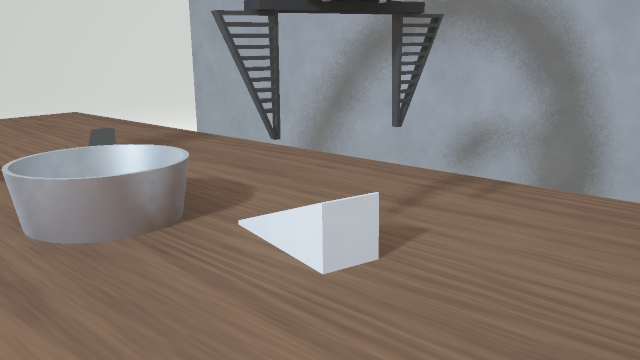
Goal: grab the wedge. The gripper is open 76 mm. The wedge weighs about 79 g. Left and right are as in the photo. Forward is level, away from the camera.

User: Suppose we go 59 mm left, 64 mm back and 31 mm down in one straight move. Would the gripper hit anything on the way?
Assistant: No.
